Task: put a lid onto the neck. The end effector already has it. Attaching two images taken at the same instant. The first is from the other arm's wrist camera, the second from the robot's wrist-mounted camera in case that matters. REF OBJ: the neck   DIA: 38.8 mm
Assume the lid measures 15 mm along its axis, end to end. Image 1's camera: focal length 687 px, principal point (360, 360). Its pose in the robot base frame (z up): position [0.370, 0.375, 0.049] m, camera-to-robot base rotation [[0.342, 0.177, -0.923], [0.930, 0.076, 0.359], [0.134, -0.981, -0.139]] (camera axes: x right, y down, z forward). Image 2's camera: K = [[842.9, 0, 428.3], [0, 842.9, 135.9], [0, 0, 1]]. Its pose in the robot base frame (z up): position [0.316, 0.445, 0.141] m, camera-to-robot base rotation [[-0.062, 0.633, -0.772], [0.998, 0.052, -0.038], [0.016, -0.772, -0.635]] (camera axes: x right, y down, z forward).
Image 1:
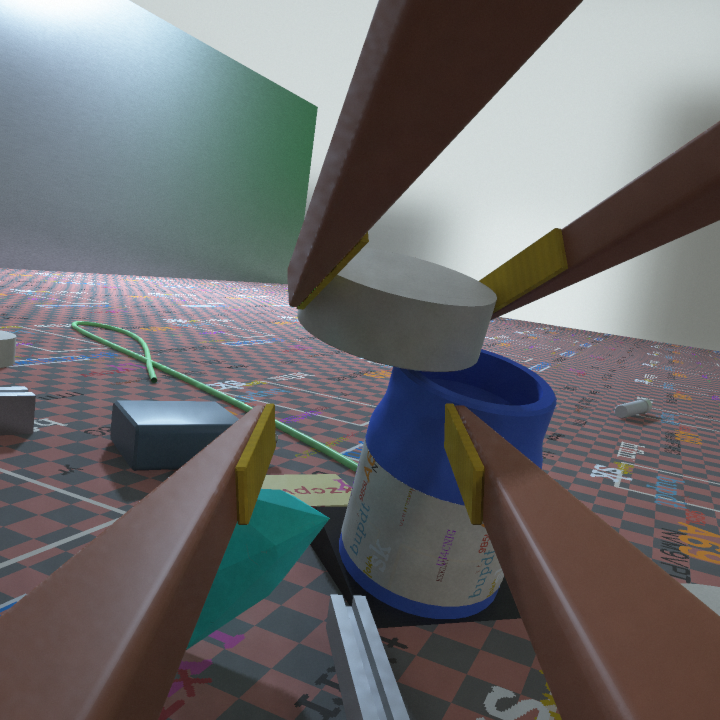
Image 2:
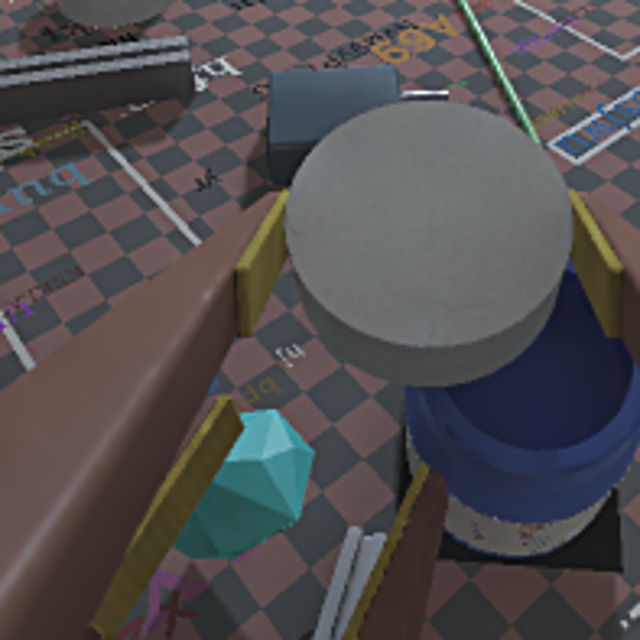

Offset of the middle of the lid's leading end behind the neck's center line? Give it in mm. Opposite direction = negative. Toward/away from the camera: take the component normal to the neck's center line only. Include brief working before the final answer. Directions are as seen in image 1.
Image 1: leading end at (388, 333), neck at (476, 373)
Image 2: leading end at (427, 259), neck at (534, 350)
Let g be the gap along the axis, d the offset away from image 1's camera, and s the offset to the right in image 1
s ≈ -22.7 mm
In image 1 it looks 2.8 mm out along the axis: 0.94 g + 0.34 d + 0.03 s = 2.8
In image 2 it looks 9.2 mm out along the axis: 0.39 g + 0.89 d - 0.23 s = 9.2
Solving: g = 2.5 mm, d = 3.4 mm
Answer: 3.4
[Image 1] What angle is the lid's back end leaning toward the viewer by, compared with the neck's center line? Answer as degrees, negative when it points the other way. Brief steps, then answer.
If it were straight, the lid would be seen about 71° from end-on
It's seen about 73° from end-on
Its back end leans 73 - 71 = 2° away from the viewer, so its leading end points toward the viewer
Answer: -2
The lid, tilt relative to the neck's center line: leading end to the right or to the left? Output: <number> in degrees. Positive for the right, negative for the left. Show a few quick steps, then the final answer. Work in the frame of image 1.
Leading end at (388, 333)
10 mm back along its center line: (398, 294)
If it were straight, that would be at (397, 295)
The difference has a component of 0.0 px to the right
At about 4.21 px/mm, that's 0.0 / 4.21 = 0.0 mm
Its back end leans asin(0.0 / 10) = 0° that way
Answer: 0
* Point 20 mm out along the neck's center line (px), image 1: (501, 293)
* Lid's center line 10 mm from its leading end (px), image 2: (428, 228)
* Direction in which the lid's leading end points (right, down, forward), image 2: [-0.02, 0.61, 0.79]
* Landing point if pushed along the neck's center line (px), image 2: (427, 265)
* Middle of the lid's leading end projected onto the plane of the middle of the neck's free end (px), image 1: (385, 342)
